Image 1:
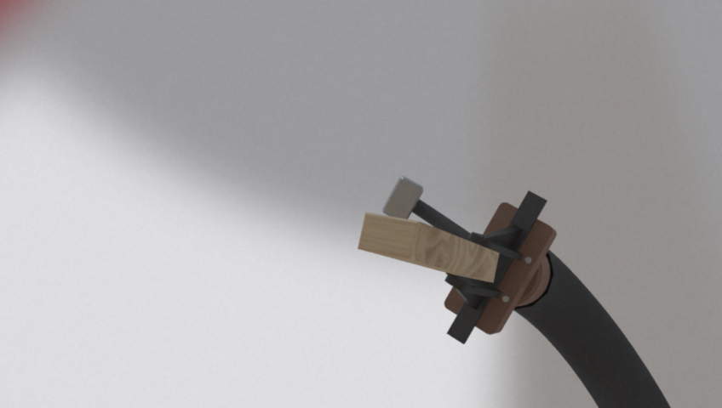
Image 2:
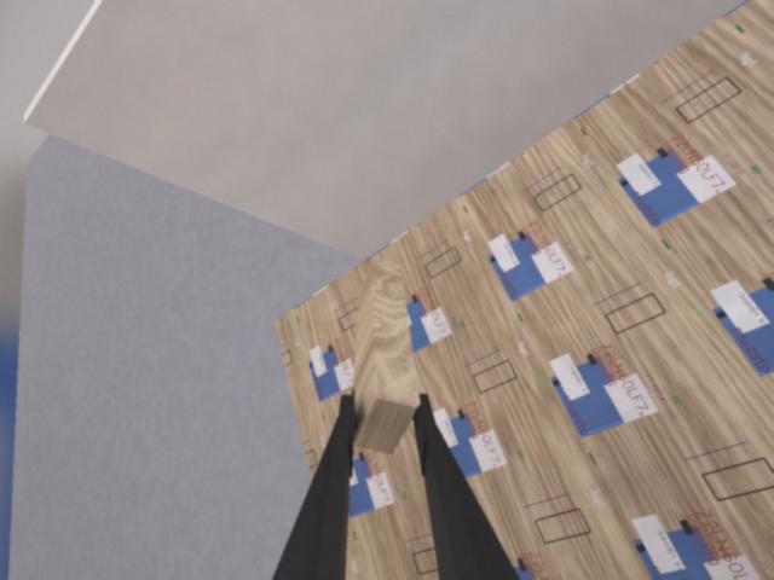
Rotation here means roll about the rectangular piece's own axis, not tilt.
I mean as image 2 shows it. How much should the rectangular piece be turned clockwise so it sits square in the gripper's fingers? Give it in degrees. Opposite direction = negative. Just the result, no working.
-19
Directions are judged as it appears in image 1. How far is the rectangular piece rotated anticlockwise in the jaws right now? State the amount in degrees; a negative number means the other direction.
19
